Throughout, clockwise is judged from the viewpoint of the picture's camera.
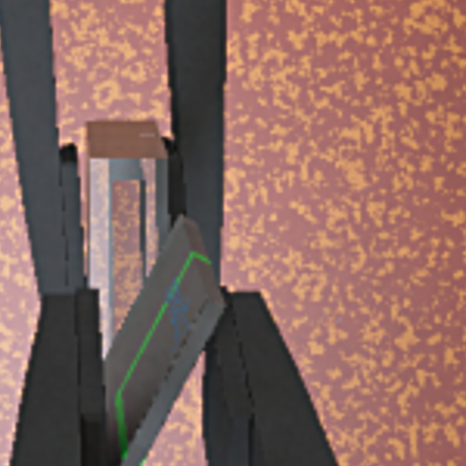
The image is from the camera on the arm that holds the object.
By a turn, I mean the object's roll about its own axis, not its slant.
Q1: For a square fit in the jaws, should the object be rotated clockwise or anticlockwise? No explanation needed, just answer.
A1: Anticlockwise

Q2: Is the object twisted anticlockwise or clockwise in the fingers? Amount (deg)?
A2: Clockwise, 28.4°
